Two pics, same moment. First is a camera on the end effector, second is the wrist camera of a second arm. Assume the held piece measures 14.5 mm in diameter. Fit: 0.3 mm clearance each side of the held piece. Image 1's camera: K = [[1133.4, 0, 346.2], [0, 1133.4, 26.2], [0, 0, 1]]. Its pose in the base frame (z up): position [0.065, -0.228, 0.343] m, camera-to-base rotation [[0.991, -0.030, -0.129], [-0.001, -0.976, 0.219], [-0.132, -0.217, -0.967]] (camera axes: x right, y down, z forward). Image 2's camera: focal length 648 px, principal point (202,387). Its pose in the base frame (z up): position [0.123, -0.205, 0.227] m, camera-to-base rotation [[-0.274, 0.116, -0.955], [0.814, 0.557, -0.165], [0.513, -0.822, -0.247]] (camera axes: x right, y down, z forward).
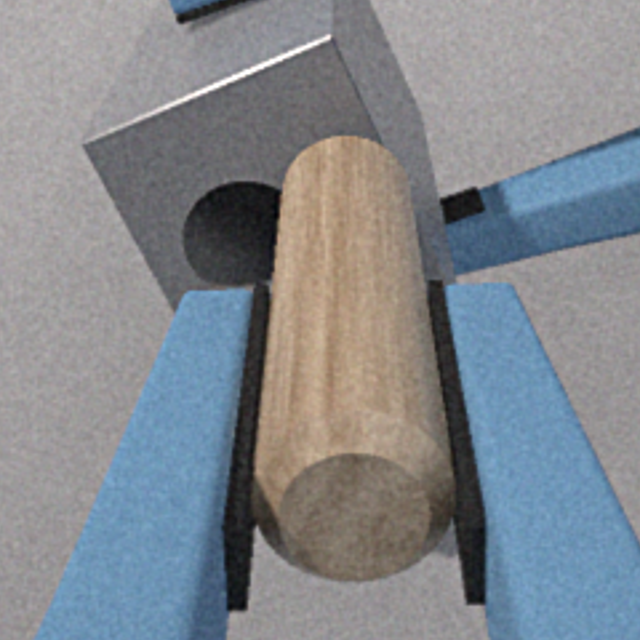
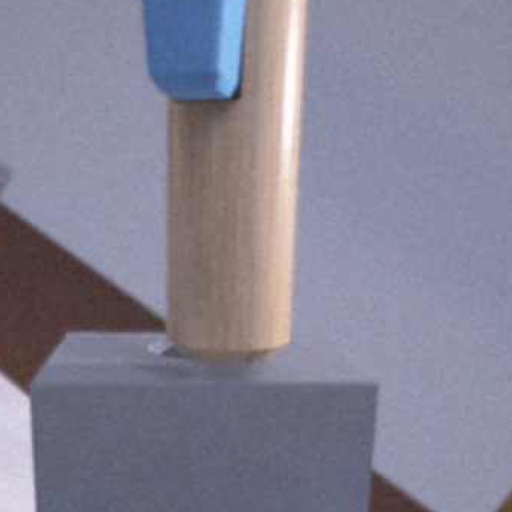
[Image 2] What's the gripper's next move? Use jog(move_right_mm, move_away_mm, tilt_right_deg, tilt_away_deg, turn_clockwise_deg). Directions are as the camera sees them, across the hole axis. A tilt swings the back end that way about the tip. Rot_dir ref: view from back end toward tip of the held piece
jog(-3.2, 13.5, 0, 0, 0)
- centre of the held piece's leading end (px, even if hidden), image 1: (346,188)
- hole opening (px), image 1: (246,239)
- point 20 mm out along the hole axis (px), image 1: (231,330)
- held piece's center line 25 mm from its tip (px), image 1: (348,299)
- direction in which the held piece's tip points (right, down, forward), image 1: [-0.01, -0.28, 0.96]
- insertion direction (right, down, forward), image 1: [-0.01, -0.28, 0.96]
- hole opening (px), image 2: (201,347)
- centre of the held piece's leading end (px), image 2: (226,354)
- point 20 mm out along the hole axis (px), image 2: (204,200)
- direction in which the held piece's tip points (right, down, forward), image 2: [-0.02, 0.97, 0.26]
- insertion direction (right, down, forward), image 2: [-0.02, 0.97, 0.26]
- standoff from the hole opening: 1.9 mm
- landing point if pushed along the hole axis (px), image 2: (226,370)
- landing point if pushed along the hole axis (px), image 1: (345,181)
